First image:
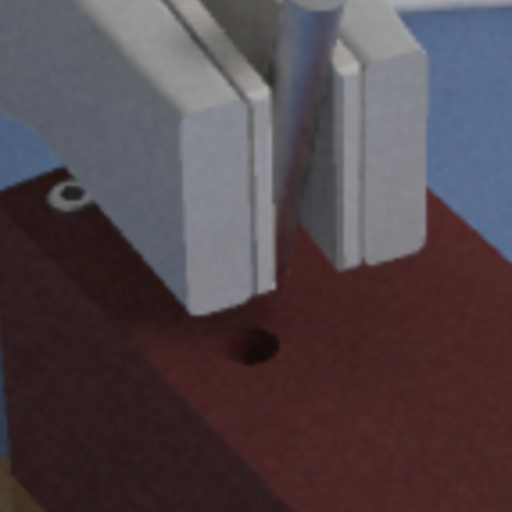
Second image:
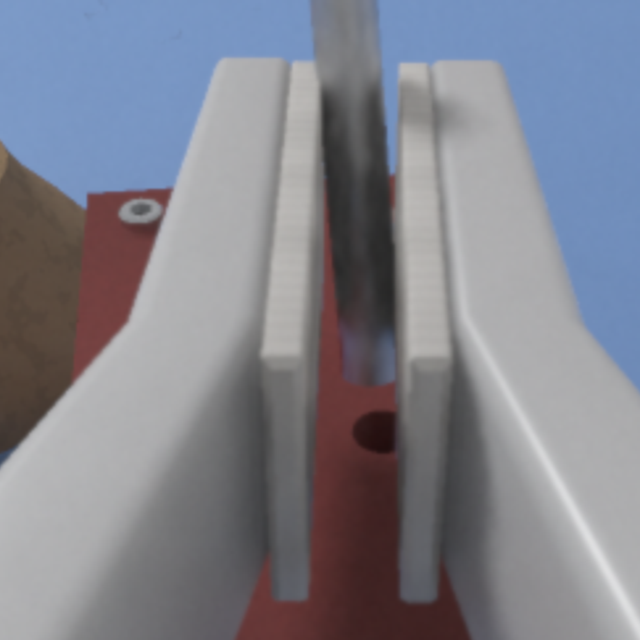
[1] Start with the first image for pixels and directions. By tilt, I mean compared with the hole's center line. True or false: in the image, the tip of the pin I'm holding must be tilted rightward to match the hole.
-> True

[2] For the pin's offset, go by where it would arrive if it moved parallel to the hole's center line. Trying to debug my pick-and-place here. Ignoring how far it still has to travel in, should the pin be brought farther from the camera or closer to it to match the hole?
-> Closer

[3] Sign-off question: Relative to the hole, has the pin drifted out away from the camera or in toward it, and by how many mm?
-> Out away from the camera, 1 mm

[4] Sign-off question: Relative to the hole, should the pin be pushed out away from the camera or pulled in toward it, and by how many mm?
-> In toward the camera, 1 mm

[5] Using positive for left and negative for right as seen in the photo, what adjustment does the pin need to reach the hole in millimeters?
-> +1 mm

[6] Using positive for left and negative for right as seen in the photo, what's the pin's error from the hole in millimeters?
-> -1 mm

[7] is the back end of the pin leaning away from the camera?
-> no

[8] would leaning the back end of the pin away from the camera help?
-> yes
